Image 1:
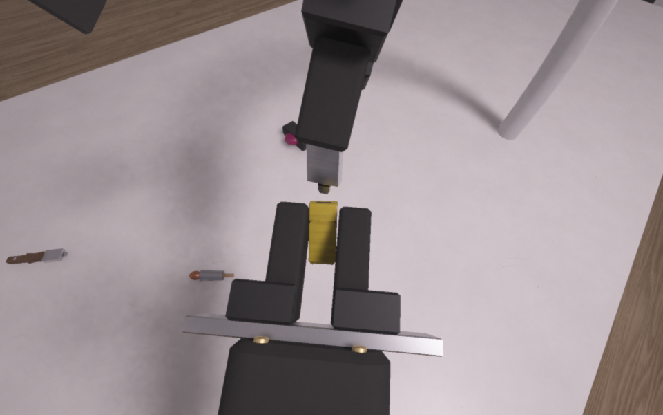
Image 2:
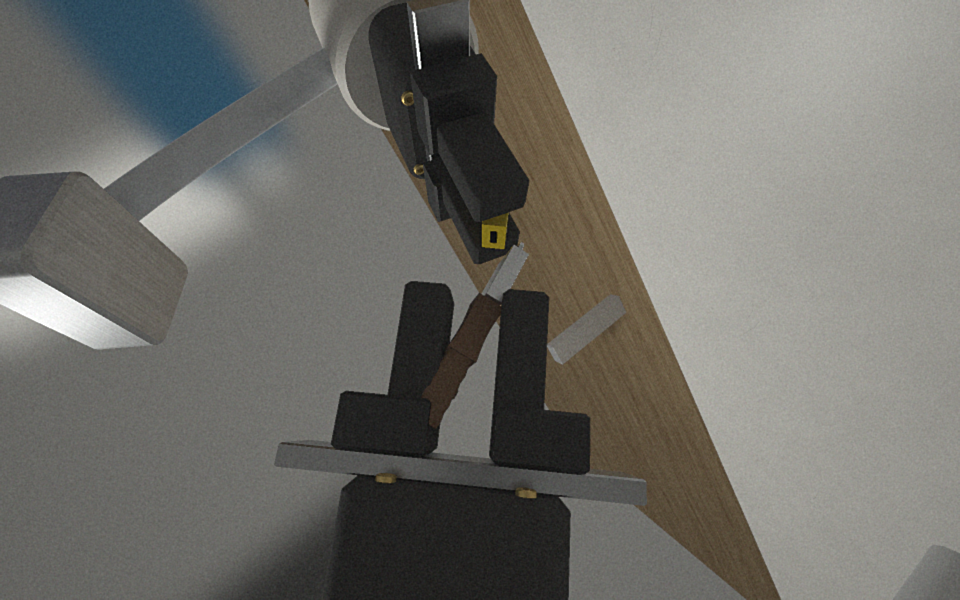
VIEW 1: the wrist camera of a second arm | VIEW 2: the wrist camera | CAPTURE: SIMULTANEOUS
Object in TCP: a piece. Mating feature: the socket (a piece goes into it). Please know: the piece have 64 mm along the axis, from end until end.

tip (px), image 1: x=324, y=193
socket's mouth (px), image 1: x=323, y=202
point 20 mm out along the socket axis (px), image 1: x=324, y=155
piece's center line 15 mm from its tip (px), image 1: x=324, y=163
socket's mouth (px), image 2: x=493, y=237
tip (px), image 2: x=520, y=245
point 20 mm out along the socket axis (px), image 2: x=486, y=287
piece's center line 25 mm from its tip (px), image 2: x=487, y=305
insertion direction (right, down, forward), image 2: [0.12, -0.87, 0.48]
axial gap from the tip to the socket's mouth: 2.6 mm
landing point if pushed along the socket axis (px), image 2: x=521, y=239
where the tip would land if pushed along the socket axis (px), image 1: x=323, y=198

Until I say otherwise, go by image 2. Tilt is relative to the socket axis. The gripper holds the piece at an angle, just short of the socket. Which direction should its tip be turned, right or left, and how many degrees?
Left, 20 degrees

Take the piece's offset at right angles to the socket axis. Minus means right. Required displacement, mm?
9.3 mm

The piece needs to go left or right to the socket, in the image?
Left

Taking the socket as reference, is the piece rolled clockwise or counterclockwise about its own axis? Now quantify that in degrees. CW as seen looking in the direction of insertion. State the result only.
18° clockwise

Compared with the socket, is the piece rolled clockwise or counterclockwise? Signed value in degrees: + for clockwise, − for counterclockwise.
18

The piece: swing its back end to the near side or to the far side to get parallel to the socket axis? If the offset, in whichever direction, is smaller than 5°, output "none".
none

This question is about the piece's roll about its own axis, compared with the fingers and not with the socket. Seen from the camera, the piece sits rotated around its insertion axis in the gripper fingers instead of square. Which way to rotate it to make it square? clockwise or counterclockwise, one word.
counterclockwise

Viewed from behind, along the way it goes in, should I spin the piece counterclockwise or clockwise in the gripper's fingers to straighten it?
counterclockwise

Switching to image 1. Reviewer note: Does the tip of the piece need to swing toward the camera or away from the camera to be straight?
The tip needs to swing 20° toward the camera.
